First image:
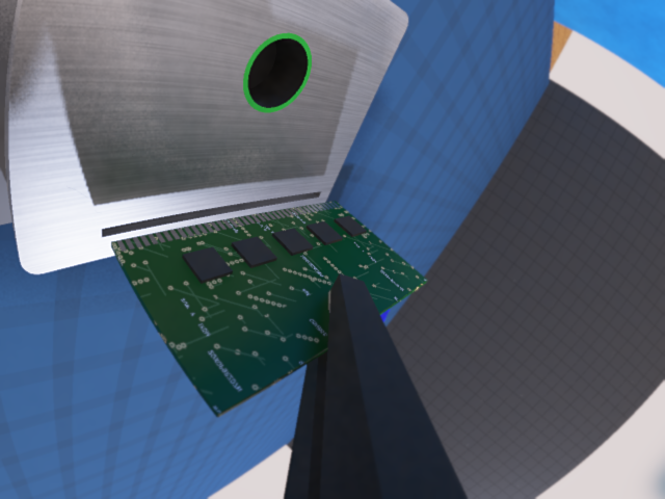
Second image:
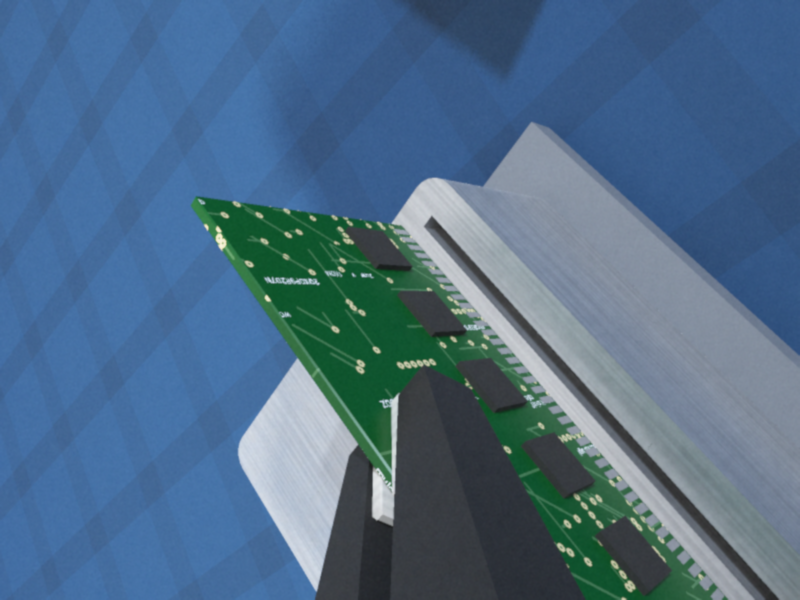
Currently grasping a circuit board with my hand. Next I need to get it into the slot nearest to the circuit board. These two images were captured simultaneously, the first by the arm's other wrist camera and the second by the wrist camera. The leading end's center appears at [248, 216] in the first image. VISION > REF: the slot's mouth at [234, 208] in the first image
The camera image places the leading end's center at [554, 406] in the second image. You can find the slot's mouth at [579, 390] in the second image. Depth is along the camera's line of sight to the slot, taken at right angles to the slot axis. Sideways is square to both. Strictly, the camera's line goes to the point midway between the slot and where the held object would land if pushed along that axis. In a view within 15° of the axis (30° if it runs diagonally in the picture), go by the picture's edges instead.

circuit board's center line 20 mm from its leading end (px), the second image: [487, 422]
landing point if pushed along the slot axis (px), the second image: [575, 400]
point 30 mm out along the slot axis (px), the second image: [476, 415]
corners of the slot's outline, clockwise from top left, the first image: [104, 228], [320, 191], [317, 197], [104, 237]
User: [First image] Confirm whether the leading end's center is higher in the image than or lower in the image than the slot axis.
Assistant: higher
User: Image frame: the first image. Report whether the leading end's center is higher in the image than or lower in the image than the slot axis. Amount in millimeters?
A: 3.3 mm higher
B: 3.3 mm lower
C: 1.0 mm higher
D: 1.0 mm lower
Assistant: C
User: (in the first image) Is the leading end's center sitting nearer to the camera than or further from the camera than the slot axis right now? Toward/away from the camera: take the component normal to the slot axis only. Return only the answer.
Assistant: nearer
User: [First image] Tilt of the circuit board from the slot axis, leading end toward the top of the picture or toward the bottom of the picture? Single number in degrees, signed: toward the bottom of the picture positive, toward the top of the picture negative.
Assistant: -2
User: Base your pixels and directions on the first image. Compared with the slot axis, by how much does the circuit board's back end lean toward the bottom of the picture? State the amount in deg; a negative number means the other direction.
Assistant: 2
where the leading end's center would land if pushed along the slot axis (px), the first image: [234, 203]
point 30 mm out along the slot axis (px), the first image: [299, 271]
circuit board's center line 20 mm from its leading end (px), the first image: [291, 262]
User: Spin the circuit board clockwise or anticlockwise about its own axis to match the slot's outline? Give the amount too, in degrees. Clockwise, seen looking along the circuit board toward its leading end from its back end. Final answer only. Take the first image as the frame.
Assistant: 0°
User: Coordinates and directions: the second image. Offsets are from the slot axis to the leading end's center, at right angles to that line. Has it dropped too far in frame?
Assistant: Yes
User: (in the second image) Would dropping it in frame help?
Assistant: No
